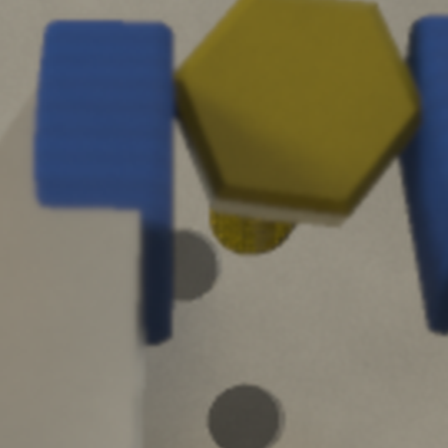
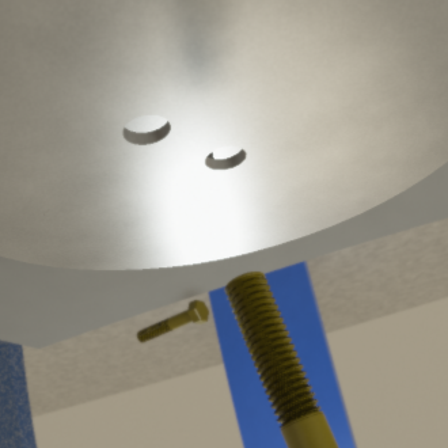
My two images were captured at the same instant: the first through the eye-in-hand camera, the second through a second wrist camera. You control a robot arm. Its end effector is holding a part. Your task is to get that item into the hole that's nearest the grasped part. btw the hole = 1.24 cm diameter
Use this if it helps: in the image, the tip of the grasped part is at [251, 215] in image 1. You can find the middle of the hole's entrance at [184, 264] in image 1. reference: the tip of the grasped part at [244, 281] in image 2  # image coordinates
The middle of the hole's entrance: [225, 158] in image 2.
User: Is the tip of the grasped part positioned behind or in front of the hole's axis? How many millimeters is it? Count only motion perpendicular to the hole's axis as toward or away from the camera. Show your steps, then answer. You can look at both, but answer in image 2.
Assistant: Tip at [244, 281], hole at [225, 158]
Gap along the axis ≈ 36.2 mm
Pushed straight in, it lands at [220, 168]
Its miss has a component of 8.2 px away from the viewer
Scale that way ≈ 1.8 px/mm
Offset = 8.2 / 1.8 = 4.6 mm
=> Behind, 4.6 mm
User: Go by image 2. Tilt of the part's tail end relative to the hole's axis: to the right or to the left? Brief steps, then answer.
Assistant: Tip at [244, 281]
30 mm back along its center line: [286, 384]
If it were straight, that would be at [270, 390]
The difference has a component of 16.8 px to the right
At about 3.94 px/mm, that's 16.8 / 3.94 = 4.3 mm
Its tail end leans asin(4.3 / 30) = 8° that way, so its tip points to the left
=> Right
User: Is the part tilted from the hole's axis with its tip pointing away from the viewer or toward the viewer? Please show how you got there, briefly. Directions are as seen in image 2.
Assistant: If it were straight, the part would be seen about 71° from end-on
It's seen about 68° from end-on
Its tail end leans 71 - 68 = 3° toward the viewer, so its tip points away from the viewer
=> Away
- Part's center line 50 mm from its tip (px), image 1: [277, 152]
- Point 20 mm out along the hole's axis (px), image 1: [205, 252]
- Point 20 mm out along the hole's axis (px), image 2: [238, 219]
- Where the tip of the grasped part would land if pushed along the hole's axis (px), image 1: [205, 244]
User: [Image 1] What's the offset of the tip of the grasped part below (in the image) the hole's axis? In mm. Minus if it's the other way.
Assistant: -3.5
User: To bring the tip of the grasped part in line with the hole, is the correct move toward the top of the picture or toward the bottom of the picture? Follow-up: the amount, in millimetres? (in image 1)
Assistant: Down, 3.5 mm
